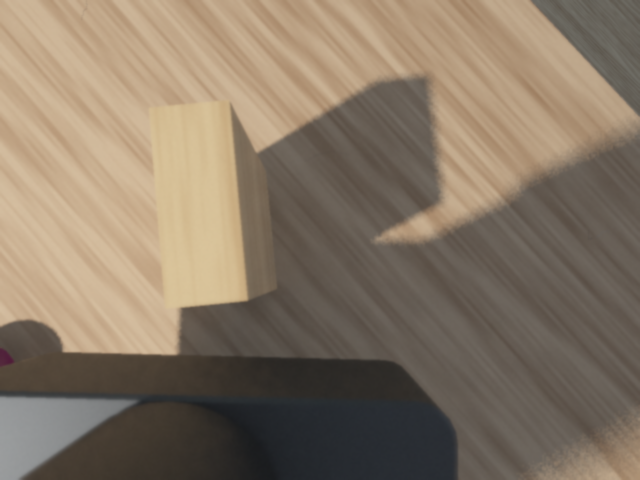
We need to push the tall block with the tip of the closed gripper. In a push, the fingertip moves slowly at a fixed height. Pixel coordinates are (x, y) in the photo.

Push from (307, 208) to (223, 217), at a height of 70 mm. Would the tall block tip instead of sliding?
Yes.
